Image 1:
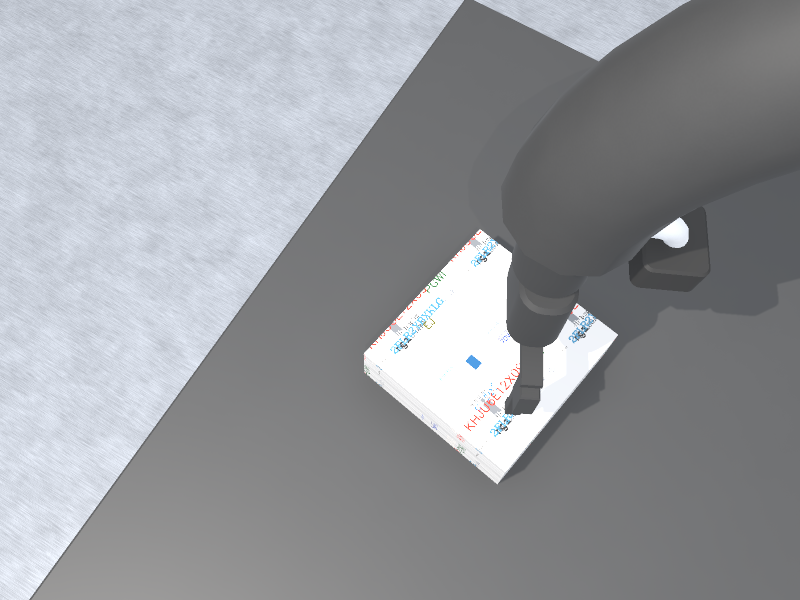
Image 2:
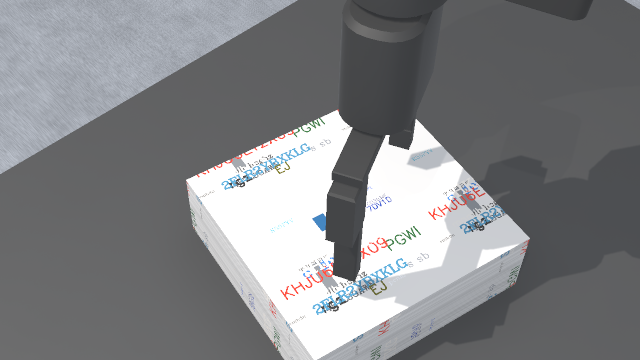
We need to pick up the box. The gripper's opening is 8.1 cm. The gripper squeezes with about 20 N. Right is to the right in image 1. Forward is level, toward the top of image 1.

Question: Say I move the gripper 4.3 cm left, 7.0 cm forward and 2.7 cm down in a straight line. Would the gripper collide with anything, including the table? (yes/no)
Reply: yes
